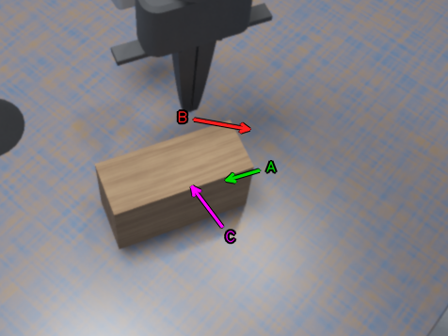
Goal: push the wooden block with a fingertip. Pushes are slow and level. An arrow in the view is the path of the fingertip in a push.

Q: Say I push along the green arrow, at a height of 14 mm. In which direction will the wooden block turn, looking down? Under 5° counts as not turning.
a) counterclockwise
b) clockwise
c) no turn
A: c
